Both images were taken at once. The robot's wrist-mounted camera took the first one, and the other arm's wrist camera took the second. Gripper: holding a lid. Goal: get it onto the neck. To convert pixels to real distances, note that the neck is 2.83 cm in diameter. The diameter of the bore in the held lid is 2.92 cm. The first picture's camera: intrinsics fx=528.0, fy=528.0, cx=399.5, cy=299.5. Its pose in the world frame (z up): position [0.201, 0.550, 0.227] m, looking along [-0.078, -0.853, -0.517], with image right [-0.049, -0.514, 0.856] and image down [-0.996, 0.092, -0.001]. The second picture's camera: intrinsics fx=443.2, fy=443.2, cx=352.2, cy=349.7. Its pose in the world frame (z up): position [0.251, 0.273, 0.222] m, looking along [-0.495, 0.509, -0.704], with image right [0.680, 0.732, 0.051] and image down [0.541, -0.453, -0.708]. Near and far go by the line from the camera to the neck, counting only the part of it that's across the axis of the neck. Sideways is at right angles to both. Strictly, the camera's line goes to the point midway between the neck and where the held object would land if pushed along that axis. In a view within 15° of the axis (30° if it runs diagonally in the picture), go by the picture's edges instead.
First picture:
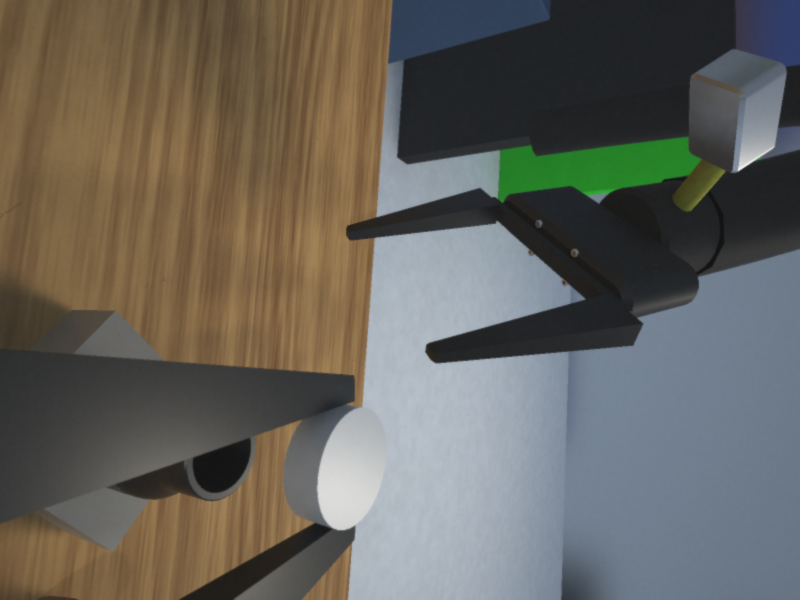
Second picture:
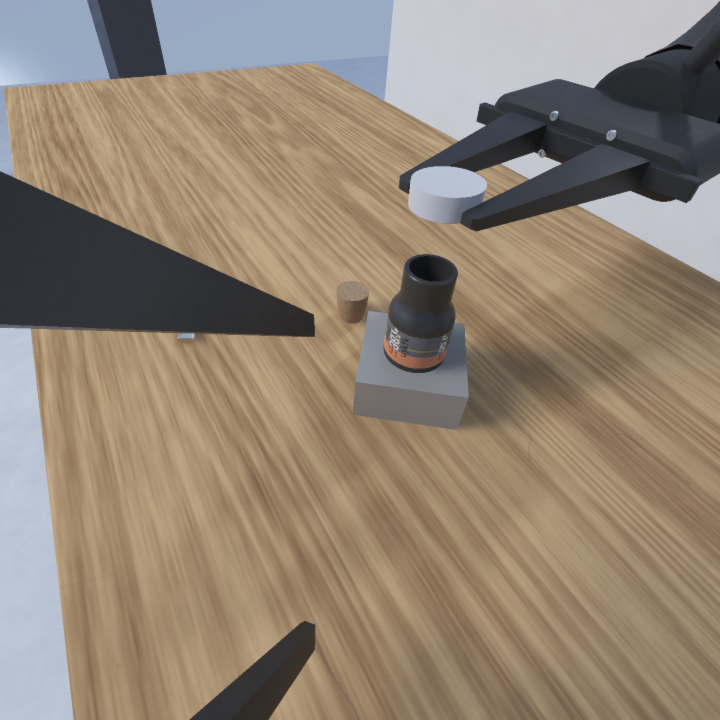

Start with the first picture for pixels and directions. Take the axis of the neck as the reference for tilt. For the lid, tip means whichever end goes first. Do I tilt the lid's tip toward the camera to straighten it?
No.
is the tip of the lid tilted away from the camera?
no
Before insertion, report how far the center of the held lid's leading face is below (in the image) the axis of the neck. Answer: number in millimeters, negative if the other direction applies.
-4.5
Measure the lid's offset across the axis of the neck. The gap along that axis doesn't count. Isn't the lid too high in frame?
Yes
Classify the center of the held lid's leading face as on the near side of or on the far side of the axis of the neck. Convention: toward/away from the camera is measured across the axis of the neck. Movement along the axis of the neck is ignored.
Far side
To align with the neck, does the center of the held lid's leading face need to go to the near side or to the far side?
Near side
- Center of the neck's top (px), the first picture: [223, 455]
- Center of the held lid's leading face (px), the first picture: [321, 459]
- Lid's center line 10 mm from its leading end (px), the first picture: [350, 466]
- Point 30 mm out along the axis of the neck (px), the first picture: [294, 470]
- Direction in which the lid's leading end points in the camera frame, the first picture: [-0.86, -0.03, 0.50]
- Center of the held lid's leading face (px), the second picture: [444, 206]
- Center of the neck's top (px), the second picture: [431, 268]
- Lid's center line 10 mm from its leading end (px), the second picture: [448, 185]
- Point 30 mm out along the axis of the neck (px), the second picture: [442, 215]
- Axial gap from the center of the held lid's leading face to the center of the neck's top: 36.9 mm
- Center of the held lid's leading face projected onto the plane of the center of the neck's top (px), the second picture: [430, 273]
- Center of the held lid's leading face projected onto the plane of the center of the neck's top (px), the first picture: [233, 441]
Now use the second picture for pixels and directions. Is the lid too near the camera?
Yes
